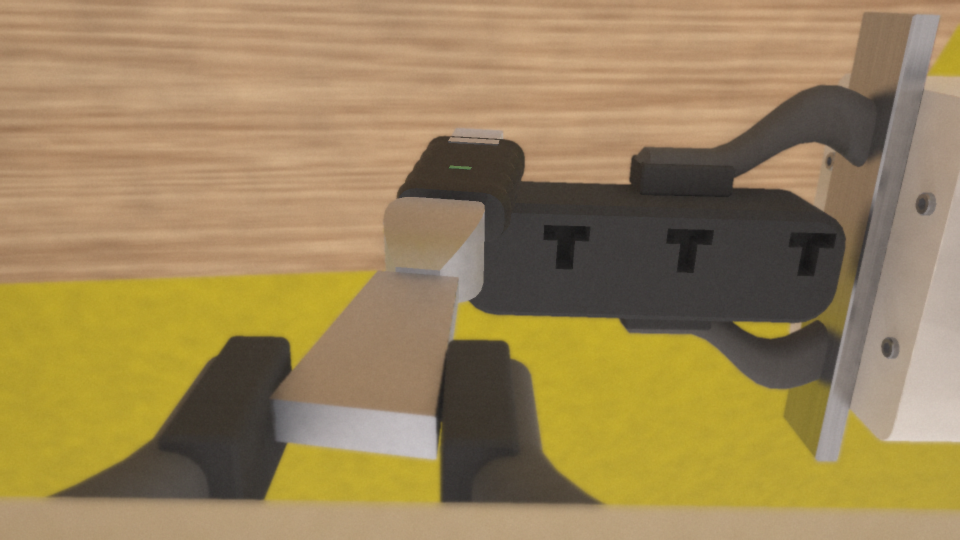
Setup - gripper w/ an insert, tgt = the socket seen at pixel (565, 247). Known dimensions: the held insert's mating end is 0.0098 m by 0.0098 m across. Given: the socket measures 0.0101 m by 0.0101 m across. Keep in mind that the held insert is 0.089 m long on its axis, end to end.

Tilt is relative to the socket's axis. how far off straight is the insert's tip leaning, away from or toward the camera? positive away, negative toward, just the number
-5°
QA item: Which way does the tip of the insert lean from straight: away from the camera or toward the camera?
The tip leans 5° toward the camera.
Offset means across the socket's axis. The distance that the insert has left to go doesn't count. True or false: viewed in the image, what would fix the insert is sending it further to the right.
True
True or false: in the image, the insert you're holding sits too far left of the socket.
True
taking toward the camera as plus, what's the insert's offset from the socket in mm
+26 mm
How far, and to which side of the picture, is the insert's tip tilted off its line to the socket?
11° to the right
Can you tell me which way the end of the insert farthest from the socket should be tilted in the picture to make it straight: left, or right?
Right
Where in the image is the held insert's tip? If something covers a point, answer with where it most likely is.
(479, 151)
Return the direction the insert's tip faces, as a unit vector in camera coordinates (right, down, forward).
[0.15, -0.46, 0.88]
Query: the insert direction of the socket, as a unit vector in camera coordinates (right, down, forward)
[-0.01, -0.35, 0.94]
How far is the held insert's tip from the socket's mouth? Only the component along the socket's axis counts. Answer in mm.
1 mm
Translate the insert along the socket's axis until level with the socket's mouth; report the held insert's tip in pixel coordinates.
(479, 150)
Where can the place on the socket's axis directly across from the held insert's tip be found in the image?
(566, 249)
